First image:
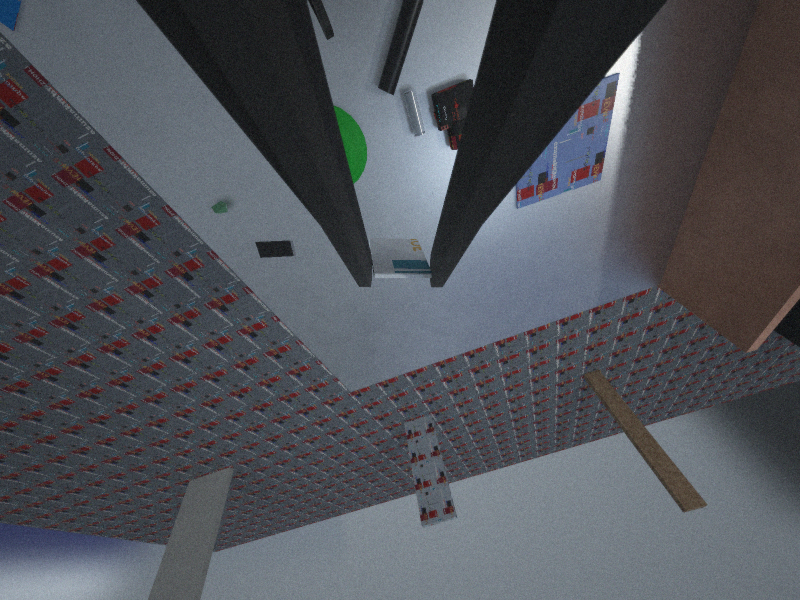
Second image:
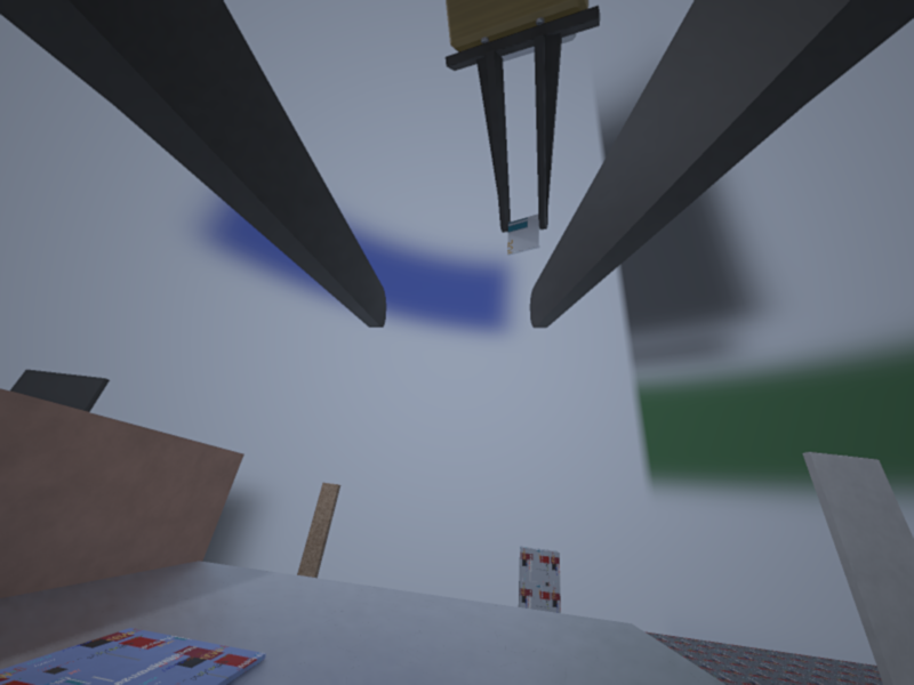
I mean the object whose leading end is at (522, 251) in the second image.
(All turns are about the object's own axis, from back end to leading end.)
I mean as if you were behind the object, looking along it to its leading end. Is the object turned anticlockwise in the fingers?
No

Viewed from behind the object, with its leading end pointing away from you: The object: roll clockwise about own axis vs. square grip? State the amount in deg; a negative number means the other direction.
6

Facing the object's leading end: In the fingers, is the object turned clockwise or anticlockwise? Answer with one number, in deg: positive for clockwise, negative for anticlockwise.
-6
